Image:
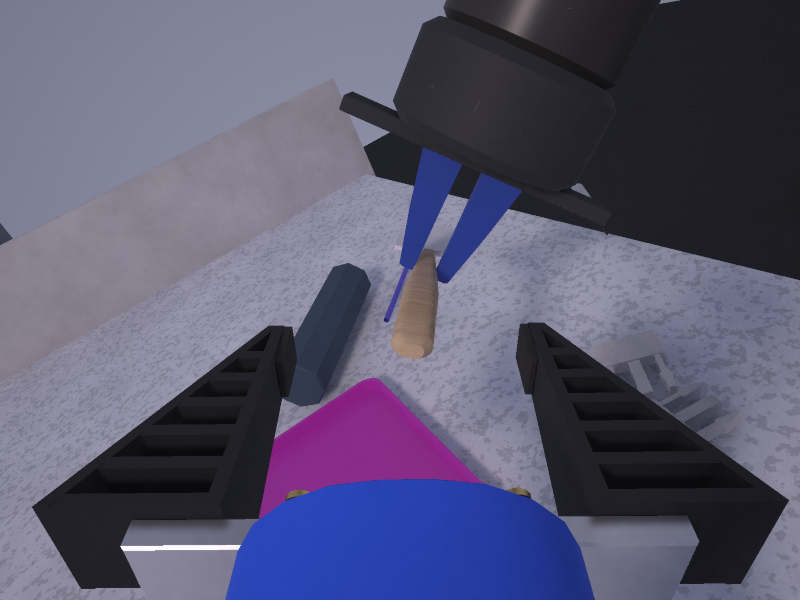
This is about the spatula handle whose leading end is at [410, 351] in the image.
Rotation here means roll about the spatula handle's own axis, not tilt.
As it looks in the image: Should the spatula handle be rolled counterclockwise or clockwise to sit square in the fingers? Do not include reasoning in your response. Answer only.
clockwise
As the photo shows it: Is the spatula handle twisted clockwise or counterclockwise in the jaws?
counterclockwise
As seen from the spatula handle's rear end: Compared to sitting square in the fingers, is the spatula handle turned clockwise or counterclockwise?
clockwise
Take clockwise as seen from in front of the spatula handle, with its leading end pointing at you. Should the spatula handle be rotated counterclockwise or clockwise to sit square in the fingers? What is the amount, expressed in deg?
clockwise, 16°
